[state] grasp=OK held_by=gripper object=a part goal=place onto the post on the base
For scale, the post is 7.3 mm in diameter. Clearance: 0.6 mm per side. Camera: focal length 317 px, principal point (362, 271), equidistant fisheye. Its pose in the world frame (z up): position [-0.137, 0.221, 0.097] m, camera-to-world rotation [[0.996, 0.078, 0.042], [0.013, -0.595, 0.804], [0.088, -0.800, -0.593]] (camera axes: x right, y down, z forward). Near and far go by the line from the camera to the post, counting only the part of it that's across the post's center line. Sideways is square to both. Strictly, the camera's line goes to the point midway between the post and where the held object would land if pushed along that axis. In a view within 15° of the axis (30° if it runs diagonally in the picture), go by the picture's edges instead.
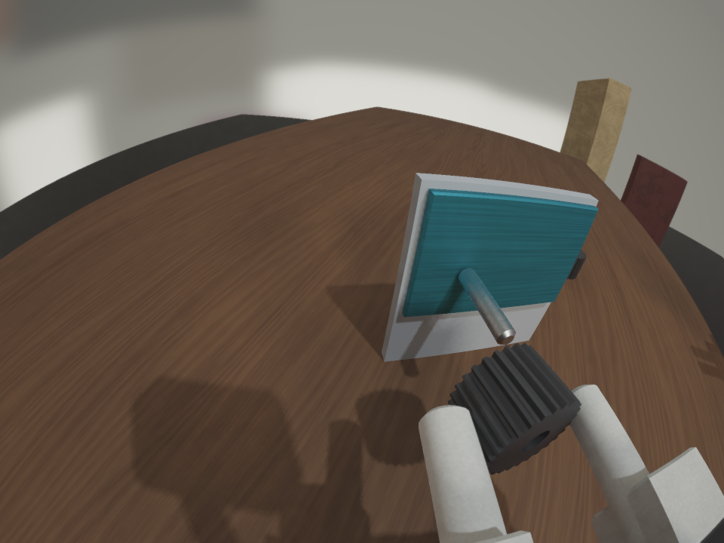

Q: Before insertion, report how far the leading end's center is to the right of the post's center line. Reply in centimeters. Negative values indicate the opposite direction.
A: -1.00
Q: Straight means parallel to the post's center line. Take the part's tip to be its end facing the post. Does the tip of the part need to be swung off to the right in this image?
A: Yes.
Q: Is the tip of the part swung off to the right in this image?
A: No.
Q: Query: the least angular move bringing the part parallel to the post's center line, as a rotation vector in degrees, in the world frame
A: [7, 1, -5]
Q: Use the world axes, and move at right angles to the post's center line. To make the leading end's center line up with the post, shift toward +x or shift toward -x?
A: +x
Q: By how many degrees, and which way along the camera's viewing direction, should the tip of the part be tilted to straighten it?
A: 3° toward the camera
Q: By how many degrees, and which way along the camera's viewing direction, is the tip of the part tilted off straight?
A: 3° away from the camera
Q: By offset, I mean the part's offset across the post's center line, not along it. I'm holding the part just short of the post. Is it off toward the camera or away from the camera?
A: It's off toward the camera.
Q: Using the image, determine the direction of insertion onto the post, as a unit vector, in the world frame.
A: [-0.19, 0.98, 0.00]
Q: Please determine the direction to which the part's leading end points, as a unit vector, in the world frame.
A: [-0.26, 0.96, -0.12]
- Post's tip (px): (508, 340)
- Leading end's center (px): (493, 382)
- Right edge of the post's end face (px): (513, 336)
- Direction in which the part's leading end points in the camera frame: [-0.26, -0.49, 0.83]
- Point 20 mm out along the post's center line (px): (536, 389)
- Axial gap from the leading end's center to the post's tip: 1.48 cm
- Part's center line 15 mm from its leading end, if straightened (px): (515, 427)
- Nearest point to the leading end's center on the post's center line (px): (529, 375)
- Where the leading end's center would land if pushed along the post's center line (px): (473, 343)
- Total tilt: 8°
